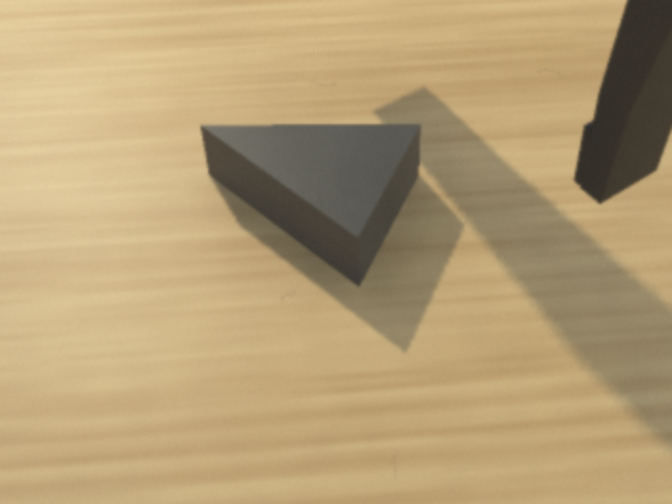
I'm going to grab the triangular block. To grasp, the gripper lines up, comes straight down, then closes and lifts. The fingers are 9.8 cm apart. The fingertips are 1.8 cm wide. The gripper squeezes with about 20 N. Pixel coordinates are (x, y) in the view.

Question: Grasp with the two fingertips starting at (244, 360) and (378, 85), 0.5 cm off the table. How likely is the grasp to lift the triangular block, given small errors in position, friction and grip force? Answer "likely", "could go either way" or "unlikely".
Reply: likely
